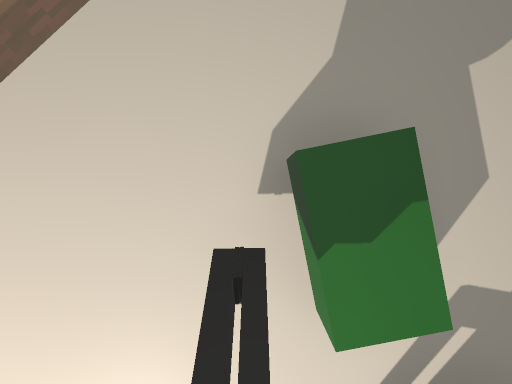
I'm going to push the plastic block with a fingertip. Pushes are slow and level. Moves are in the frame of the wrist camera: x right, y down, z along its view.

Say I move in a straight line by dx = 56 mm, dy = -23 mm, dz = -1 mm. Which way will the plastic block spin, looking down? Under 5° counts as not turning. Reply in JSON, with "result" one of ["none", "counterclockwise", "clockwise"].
{"result": "clockwise"}

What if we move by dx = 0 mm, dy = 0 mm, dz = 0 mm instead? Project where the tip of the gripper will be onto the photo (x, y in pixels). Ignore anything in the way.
(240, 260)
